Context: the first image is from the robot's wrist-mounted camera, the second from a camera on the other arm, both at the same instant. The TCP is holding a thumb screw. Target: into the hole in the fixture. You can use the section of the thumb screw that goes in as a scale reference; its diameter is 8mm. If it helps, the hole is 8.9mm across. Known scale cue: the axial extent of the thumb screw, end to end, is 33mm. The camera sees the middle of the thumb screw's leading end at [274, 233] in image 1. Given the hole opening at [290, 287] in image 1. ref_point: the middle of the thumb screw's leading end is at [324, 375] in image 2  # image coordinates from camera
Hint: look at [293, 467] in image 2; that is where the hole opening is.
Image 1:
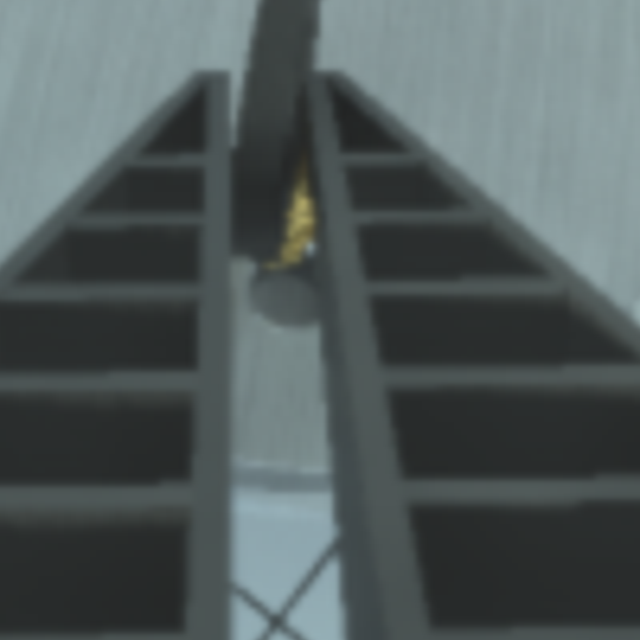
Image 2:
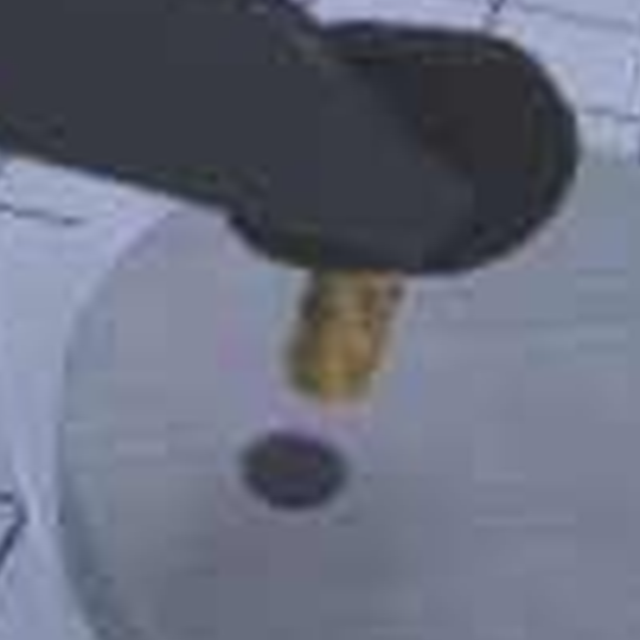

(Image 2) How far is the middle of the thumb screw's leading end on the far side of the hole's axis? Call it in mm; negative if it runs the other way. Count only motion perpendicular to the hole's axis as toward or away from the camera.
+3.6
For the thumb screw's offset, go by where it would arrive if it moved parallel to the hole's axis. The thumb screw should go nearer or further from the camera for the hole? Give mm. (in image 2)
Nearer, 3.6 mm.
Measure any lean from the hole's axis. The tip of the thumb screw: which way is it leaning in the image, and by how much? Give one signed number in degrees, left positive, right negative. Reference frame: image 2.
6.8°
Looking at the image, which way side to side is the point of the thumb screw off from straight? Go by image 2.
Left
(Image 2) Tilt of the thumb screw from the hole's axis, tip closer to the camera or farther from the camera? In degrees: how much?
Closer, 8.7°
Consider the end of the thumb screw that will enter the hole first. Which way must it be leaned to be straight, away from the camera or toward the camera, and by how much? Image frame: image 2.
Away from the camera, 8.7°
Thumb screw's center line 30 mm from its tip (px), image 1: [277, 62]
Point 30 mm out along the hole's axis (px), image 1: [320, 180]
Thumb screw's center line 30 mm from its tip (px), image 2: [419, 75]
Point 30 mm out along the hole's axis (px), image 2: [333, 203]
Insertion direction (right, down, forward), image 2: [-0.03, 0.55, 0.84]
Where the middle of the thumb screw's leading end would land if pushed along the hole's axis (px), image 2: [314, 439]
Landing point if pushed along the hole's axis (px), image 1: [267, 259]
